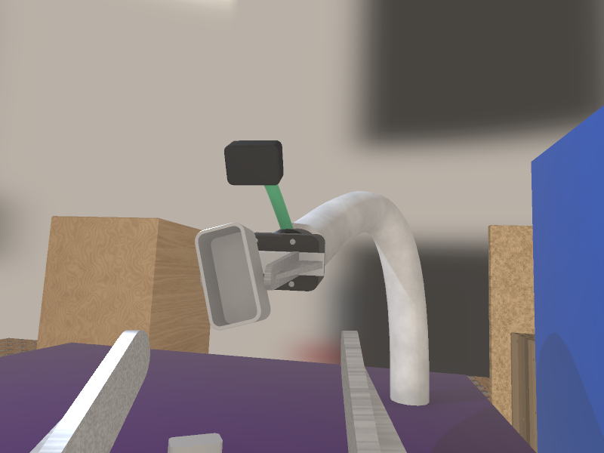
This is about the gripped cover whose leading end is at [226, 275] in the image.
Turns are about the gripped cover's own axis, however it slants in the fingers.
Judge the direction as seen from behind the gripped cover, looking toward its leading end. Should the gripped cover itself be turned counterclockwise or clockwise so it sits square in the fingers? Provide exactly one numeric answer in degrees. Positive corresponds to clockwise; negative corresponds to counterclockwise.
-16

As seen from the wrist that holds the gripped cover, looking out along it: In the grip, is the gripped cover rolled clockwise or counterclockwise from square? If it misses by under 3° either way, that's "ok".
clockwise
